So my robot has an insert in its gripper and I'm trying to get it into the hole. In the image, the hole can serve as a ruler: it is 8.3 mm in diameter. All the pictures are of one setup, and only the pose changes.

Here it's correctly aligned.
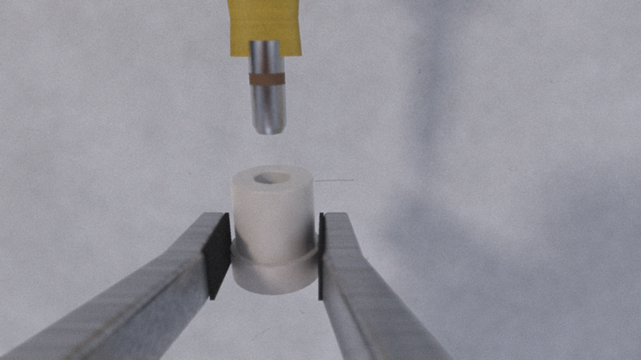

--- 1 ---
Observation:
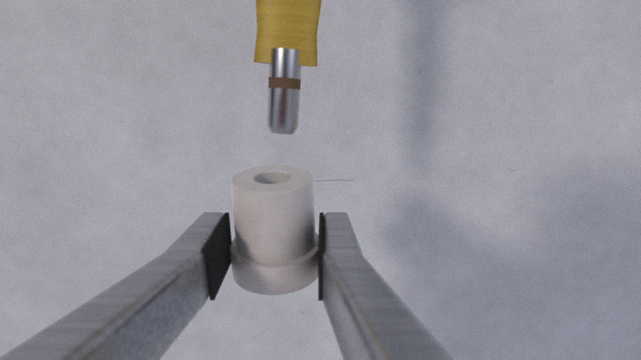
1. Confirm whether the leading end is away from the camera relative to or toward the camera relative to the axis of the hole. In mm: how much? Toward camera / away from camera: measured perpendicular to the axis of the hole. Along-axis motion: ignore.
away, 7 mm
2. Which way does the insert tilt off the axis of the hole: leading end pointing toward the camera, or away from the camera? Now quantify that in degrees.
toward, 8.0°
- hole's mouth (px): [272, 176]

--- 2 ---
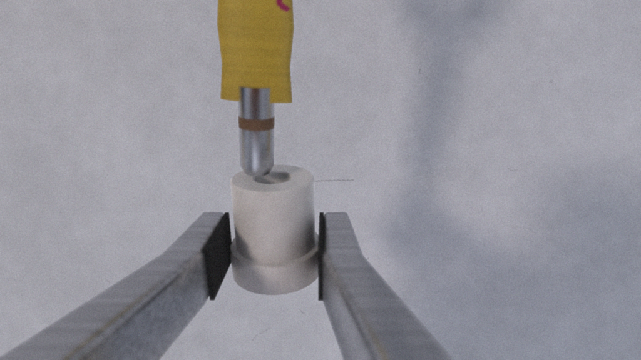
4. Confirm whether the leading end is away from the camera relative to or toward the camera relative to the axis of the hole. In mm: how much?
toward, 1 mm
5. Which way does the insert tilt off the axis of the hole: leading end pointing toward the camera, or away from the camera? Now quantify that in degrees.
away, 2.9°
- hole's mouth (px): [272, 176]

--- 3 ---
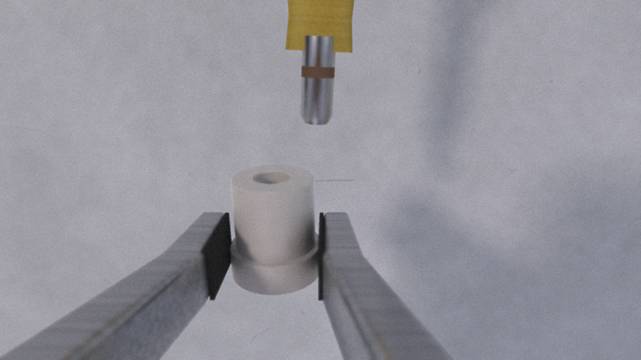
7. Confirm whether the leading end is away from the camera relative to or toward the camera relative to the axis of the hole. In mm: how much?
away, 5 mm
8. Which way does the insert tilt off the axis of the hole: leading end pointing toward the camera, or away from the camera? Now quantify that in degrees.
toward, 1.2°
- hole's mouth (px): [272, 176]

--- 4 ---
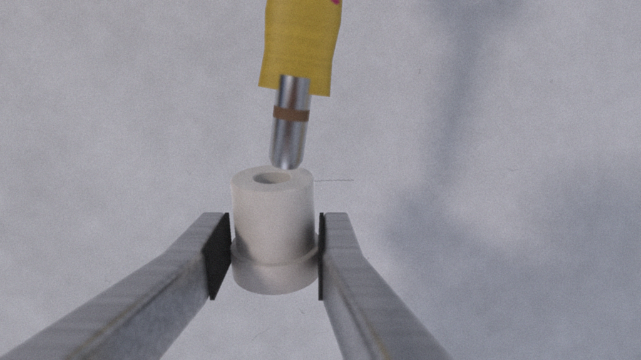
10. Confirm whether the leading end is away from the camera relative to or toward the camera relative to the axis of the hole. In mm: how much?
toward, 4 mm
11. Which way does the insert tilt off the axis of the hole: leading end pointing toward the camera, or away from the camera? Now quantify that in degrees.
toward, 2.4°
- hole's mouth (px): [272, 176]
